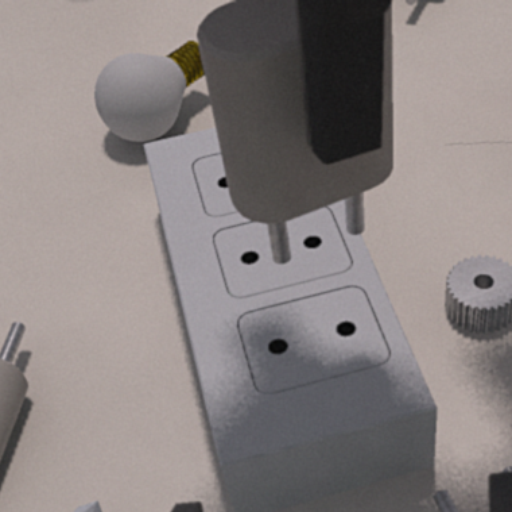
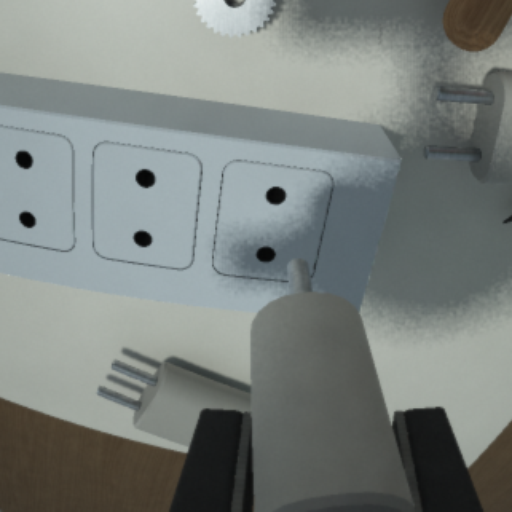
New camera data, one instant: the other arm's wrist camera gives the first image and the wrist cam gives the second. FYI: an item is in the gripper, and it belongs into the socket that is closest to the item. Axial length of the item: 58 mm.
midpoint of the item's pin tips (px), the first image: (319, 244)
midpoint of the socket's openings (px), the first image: (312, 337)
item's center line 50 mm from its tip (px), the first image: (299, 51)
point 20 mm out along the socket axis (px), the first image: (305, 286)
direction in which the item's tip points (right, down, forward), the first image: [0.07, 0.60, 0.80]
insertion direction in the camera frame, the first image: [0.07, 0.60, 0.80]
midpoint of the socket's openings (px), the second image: (270, 226)
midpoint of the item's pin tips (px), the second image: (298, 302)
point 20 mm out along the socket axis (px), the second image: (273, 268)
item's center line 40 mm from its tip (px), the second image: (319, 458)
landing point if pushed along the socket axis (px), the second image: (287, 215)
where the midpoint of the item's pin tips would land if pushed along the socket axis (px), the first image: (329, 345)

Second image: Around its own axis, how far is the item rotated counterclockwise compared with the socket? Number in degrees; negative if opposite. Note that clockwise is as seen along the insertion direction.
10

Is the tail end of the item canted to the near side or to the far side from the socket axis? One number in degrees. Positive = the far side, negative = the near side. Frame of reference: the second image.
0

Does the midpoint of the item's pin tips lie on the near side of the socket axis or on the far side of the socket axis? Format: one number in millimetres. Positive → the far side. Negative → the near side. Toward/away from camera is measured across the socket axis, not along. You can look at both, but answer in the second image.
-2.8
